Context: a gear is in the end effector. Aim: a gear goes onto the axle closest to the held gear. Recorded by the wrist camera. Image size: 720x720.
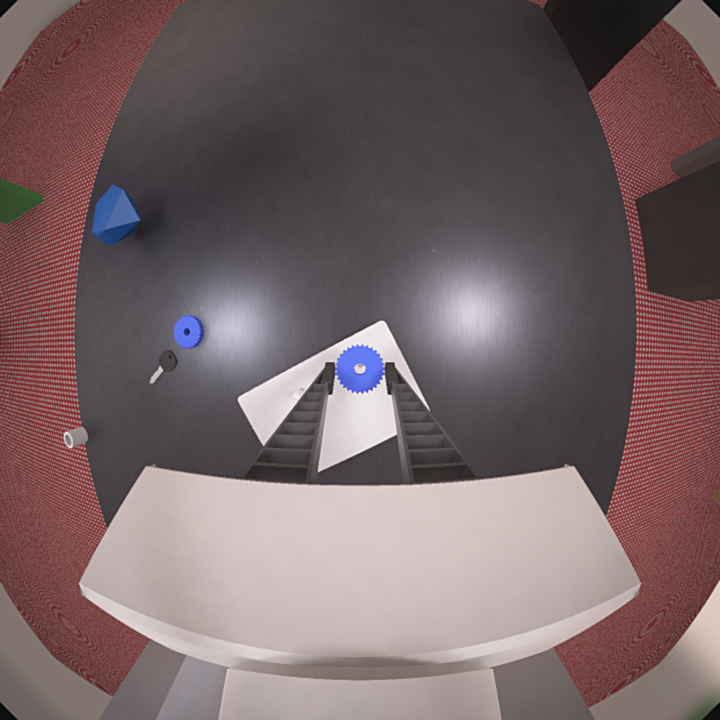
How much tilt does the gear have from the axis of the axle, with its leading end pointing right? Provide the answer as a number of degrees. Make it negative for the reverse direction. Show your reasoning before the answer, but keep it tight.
Leading end at [360, 368]
10 mm back along its center line: [360, 369]
If it were straight, that would be at [360, 369]
The difference has a component of 0.0 px right
At about 1.58 px/mm, that's 0.0 / 1.58 = 0.0 mm
Its rear end leans asin(0.0 / 10) = 0° that way
=> 0
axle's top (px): [360, 363]
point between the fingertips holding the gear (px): [359, 368]
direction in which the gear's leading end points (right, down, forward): [0.00, -0.07, 1.00]
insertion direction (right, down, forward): [0.00, -0.07, 1.00]
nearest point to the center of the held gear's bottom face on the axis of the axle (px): [360, 366]
